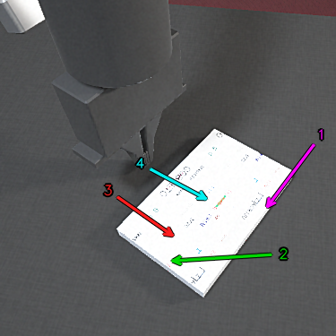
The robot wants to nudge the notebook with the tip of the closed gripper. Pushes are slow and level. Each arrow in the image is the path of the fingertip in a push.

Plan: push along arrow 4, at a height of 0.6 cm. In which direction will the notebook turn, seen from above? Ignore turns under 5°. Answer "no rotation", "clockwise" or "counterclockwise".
no rotation
